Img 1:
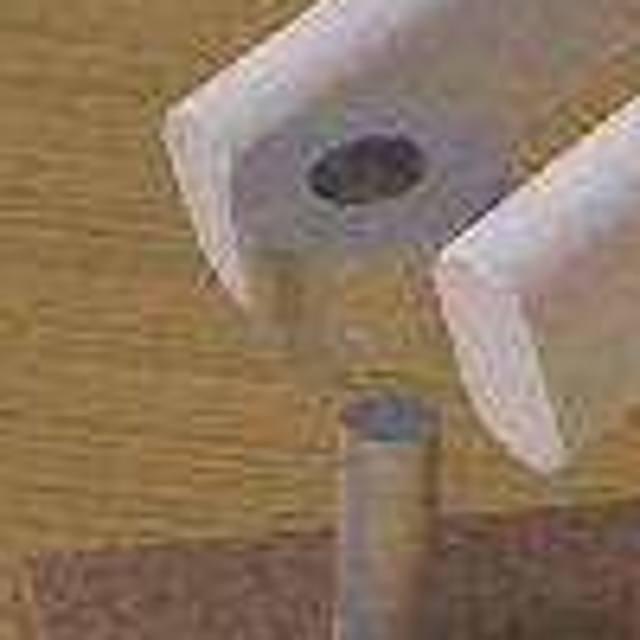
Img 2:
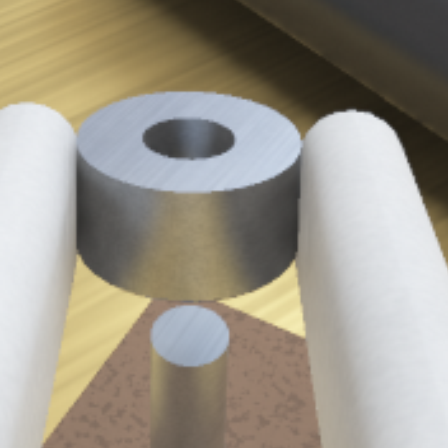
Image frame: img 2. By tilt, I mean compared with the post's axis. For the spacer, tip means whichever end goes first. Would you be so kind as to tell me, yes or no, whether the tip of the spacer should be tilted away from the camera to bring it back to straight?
Yes
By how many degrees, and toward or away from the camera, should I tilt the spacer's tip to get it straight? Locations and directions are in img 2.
14.2 degrees, away from the camera.
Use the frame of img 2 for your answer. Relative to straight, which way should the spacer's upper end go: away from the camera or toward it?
Its upper end should go toward the camera.
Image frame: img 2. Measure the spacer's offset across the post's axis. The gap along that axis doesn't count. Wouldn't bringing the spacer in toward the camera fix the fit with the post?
Yes
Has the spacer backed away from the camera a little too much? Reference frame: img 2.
Yes
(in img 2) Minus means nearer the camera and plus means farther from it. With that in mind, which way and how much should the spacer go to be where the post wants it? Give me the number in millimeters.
-0.6 mm
